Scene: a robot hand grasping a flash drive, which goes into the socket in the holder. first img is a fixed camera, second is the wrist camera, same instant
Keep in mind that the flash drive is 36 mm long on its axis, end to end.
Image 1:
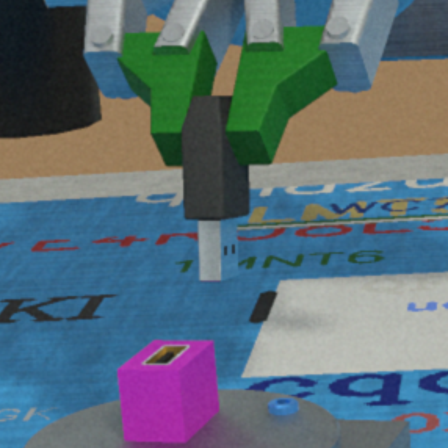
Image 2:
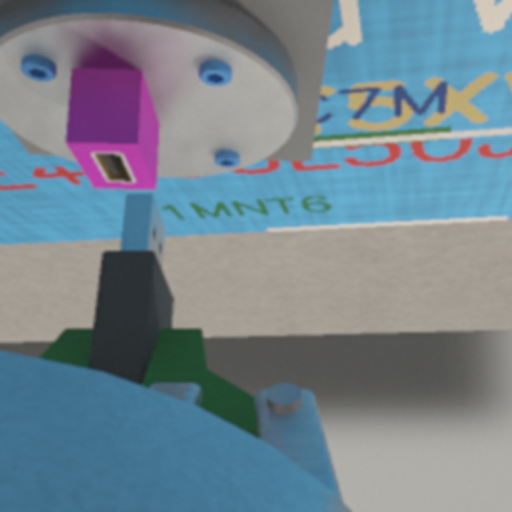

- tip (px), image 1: x=219, y=278
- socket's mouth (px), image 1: x=166, y=355
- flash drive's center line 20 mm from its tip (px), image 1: x=216, y=176
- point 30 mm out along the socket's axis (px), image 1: x=151, y=204
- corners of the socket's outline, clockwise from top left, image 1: x=143, y=364, x=165, y=346, x=188, y=346, x=166, y=364
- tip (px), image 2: x=146, y=211
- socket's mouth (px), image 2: x=114, y=168
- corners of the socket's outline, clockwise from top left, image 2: x=93, y=153, x=120, y=153, x=133, y=181, x=109, y=181
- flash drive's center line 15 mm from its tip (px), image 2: x=139, y=291
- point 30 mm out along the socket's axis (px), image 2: x=104, y=322
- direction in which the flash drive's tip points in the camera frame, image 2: [0.00, -0.93, 0.37]
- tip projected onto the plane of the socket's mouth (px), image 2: x=150, y=143
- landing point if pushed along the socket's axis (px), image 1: x=224, y=340

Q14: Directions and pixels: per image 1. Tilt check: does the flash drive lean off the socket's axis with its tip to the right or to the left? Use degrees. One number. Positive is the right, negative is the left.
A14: -3.6

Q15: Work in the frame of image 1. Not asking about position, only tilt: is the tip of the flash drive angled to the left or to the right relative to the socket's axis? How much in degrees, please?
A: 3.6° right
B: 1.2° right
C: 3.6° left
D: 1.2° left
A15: C

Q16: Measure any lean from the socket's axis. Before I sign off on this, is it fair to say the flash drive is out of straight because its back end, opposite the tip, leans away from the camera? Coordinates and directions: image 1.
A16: Yes

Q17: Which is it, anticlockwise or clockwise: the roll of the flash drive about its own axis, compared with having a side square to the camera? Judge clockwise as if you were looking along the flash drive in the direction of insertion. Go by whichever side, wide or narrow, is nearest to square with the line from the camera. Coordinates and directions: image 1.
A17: clockwise

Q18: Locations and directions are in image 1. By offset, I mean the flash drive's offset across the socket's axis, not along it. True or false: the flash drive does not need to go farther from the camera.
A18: True

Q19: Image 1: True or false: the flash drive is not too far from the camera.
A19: False
